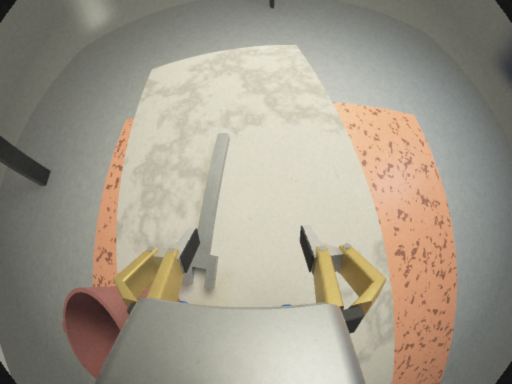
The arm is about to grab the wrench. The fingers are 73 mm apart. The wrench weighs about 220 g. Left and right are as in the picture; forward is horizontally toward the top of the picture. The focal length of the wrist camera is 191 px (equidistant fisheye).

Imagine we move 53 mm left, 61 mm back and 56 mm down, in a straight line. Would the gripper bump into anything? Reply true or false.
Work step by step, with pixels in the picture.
Path of the gripper's tip: [248, 235] to [200, 299]
Height above the table: 66 mm to 9 mm
After 28 mm, a finger hits the mug at [124, 314].
Answer: true

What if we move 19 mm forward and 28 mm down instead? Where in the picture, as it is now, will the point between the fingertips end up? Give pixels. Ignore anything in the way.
[251, 217]

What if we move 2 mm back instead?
[248, 238]

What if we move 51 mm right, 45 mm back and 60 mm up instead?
[361, 317]

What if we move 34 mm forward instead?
[248, 189]
